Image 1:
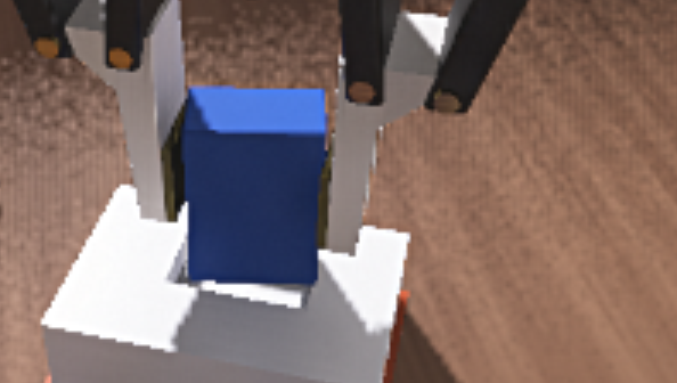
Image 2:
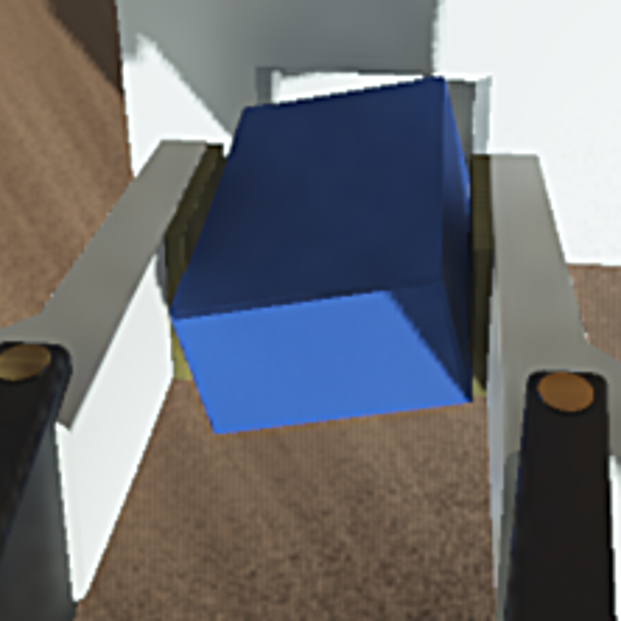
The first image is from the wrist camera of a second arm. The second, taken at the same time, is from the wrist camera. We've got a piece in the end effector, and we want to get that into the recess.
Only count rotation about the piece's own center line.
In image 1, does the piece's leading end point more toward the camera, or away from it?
Away
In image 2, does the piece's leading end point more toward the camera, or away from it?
Away
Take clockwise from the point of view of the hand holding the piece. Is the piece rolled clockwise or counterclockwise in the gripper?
Counterclockwise
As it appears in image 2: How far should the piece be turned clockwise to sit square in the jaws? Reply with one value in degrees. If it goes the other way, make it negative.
+13.0
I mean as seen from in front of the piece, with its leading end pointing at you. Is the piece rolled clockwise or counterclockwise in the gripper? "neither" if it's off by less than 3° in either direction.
Clockwise
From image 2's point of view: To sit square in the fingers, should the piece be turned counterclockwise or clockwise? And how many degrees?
13.0° clockwise
